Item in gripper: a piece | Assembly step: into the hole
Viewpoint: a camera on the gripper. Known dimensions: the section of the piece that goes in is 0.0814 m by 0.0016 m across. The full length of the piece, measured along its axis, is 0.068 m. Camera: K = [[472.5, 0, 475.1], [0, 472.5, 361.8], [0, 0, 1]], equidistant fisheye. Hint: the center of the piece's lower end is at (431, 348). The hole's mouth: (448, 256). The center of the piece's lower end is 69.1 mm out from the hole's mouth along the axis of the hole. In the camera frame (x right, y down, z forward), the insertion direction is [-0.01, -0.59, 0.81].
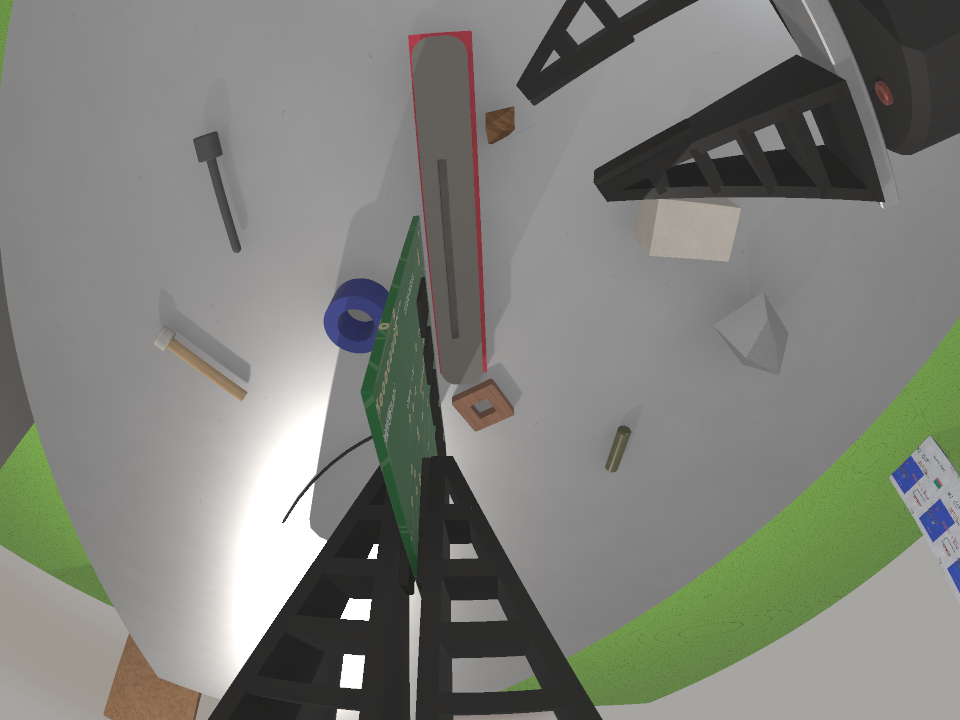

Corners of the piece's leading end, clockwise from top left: (414, 222), (420, 222), (445, 441), (441, 441)
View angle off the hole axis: 24 degrees
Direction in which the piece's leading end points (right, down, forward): [-0.01, -0.59, 0.81]
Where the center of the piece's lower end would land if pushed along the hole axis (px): (443, 254)

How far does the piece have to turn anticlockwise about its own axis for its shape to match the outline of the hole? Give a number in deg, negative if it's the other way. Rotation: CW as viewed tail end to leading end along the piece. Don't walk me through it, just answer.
0

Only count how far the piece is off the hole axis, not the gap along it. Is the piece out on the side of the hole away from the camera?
No

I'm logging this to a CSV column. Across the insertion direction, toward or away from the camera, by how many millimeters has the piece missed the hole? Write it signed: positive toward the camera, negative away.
0.8

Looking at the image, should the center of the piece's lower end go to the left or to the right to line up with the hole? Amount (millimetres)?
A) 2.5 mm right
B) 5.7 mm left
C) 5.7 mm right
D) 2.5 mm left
A

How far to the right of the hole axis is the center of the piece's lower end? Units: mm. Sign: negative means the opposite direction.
-2.5

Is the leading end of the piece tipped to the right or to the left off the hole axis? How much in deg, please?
0 degrees
